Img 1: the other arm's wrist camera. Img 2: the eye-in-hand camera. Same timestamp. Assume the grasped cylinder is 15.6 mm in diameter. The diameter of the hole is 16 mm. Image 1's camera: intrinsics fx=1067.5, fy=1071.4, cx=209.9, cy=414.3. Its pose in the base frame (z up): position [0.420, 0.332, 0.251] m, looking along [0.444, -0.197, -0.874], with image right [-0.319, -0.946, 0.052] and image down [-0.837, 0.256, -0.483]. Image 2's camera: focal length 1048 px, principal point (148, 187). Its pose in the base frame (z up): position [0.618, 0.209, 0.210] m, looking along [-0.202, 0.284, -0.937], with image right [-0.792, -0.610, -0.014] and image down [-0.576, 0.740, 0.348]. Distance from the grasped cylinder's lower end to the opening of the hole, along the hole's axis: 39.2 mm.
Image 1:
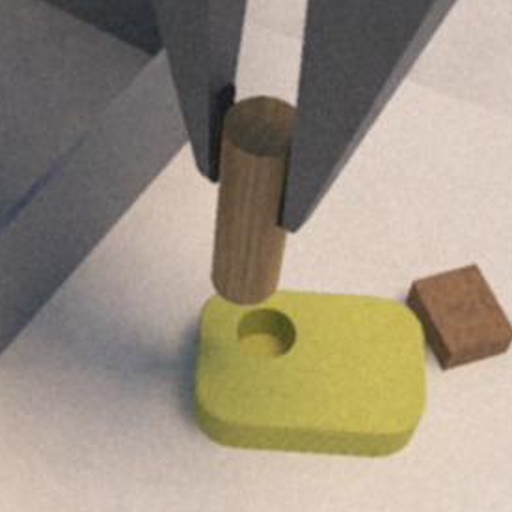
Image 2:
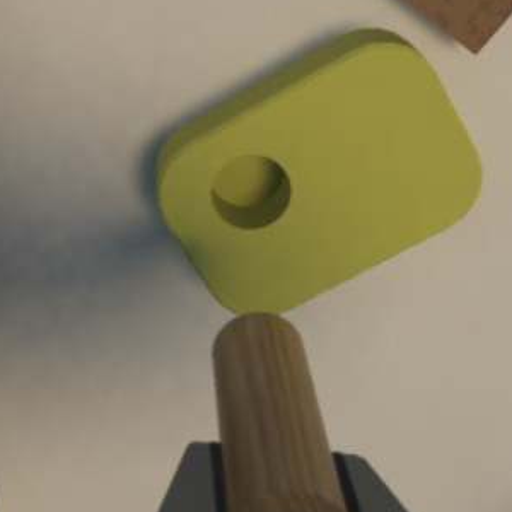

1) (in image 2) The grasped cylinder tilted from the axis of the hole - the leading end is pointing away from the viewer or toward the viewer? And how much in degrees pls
0°

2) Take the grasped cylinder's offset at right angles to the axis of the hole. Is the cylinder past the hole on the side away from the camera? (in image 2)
Yes

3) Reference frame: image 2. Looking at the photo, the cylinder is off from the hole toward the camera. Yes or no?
No

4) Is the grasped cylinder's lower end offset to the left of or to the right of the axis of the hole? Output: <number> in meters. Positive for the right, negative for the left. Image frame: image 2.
-0.0044

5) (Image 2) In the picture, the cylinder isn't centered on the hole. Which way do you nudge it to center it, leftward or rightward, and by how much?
Rightward, 4.4 mm
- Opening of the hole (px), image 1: (266, 332)
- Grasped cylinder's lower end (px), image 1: (244, 277)
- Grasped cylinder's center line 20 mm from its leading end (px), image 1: (252, 221)
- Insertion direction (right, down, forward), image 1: [-0.05, 0.48, 0.87]
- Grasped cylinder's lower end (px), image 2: (257, 353)
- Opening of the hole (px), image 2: (251, 192)
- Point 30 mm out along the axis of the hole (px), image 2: (264, 254)
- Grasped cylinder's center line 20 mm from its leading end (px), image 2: (269, 418)
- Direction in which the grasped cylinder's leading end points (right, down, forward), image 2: [0.01, -0.35, 0.94]
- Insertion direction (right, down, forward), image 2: [0.01, -0.35, 0.94]
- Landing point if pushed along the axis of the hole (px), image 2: (241, 257)
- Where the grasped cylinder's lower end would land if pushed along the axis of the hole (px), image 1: (232, 367)

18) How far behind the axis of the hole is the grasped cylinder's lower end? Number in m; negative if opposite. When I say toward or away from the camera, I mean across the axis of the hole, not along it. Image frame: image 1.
-0.0122

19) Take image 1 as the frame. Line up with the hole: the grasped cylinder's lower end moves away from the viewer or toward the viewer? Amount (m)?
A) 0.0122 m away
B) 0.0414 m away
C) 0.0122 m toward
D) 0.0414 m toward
A

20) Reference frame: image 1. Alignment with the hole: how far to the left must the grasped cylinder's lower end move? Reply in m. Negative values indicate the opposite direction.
-0.0074
